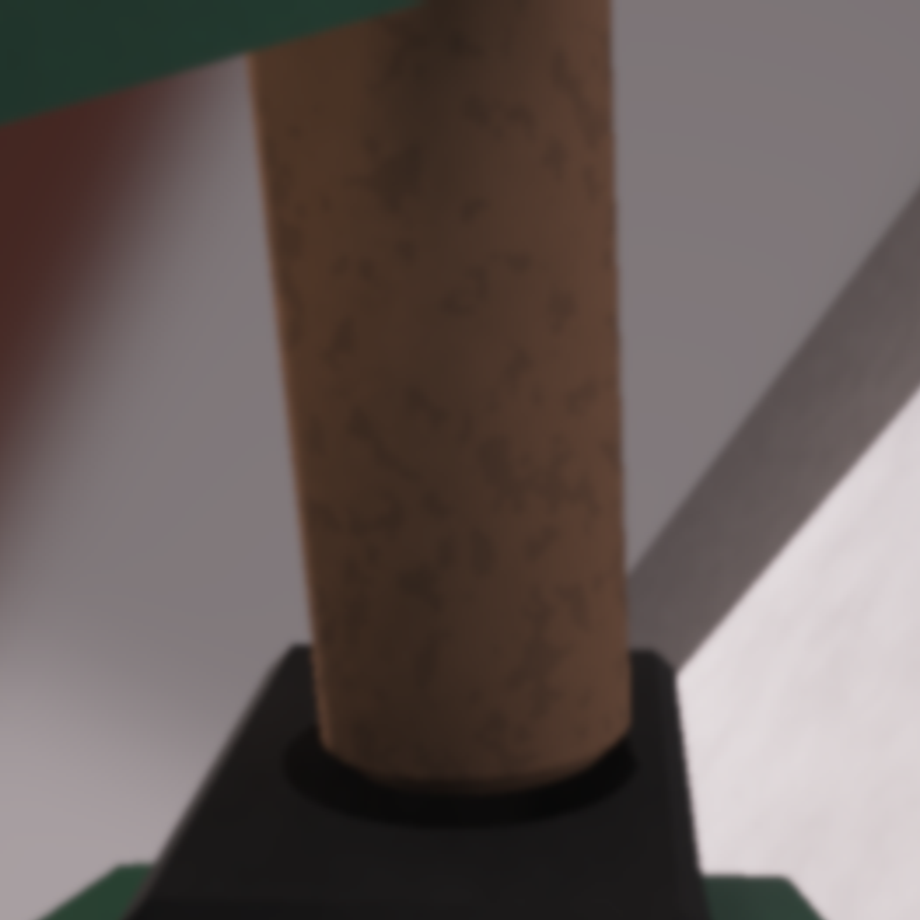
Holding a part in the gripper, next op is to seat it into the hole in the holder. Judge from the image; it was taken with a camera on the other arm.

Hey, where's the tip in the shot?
(478, 746)
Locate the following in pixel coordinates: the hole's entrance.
(461, 754)
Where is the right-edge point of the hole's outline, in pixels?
(638, 751)
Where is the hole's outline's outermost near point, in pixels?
(462, 829)
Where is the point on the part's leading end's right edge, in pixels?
(604, 738)
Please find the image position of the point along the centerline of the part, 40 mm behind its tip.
(436, 142)
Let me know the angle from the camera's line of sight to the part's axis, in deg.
70°
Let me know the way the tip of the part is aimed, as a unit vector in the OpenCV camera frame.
[0.04, 0.91, 0.41]
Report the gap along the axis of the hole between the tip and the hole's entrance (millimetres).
1.6 mm
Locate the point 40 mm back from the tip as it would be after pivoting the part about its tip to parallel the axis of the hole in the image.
(468, 141)
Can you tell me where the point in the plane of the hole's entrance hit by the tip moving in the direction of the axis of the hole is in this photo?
(478, 766)
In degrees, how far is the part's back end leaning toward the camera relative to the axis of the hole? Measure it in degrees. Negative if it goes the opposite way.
-2
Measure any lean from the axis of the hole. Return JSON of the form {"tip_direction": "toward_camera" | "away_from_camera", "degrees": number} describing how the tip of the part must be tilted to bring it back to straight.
{"tip_direction": "away_from_camera", "degrees": 2}
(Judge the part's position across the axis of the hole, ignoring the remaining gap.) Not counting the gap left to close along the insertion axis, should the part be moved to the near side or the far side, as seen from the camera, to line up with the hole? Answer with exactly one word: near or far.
far
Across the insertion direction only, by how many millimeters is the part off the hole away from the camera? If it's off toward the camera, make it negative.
-2.3 mm
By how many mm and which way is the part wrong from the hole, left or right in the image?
1.2 mm right
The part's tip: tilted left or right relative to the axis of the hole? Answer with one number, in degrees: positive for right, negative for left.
3
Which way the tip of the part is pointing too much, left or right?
It points too much to the right.
